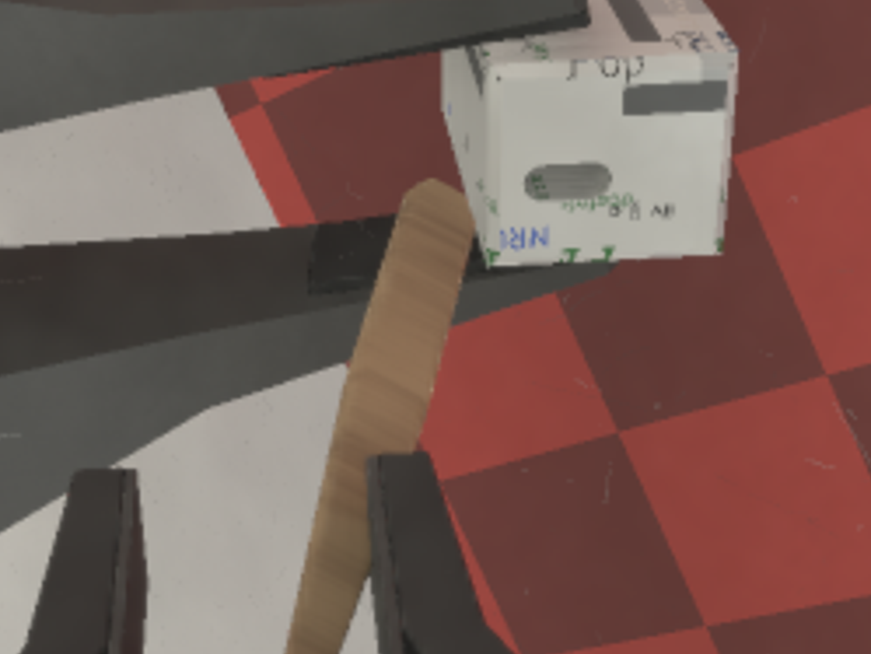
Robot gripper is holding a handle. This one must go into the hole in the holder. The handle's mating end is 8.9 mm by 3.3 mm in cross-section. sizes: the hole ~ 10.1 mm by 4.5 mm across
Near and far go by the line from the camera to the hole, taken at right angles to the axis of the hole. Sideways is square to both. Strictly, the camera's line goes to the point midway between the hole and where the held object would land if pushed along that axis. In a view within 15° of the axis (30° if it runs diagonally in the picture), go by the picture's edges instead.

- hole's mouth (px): (567, 182)
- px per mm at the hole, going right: 8.9
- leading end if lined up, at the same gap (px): (568, 184)
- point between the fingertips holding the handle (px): (254, 519)
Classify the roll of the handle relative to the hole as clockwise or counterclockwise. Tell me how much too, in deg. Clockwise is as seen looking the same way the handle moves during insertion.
clockwise, 28 deg
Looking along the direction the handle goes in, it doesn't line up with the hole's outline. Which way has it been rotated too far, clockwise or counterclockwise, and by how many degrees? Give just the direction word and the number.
clockwise 28
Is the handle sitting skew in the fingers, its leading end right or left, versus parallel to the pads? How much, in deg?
right, 15 deg
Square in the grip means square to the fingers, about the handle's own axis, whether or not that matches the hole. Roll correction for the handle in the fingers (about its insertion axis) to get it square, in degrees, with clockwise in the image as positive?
-27°
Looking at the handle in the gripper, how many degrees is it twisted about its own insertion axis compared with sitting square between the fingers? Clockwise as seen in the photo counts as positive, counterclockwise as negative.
27°
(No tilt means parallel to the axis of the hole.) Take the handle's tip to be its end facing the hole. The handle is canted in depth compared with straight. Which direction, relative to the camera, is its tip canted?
Toward the camera
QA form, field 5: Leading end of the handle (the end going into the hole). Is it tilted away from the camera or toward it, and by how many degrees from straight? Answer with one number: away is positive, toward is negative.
-4°
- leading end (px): (445, 192)
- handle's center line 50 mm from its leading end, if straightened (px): (503, 419)
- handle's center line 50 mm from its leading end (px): (360, 484)
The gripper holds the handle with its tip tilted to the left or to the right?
The tip is tilted to the right.
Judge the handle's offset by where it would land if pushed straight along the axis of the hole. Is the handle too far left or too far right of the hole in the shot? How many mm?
Left, 13.5 mm
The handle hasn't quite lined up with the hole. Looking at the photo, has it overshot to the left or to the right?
It has overshot to the left.
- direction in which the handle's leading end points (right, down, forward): [0.24, -0.62, 0.75]
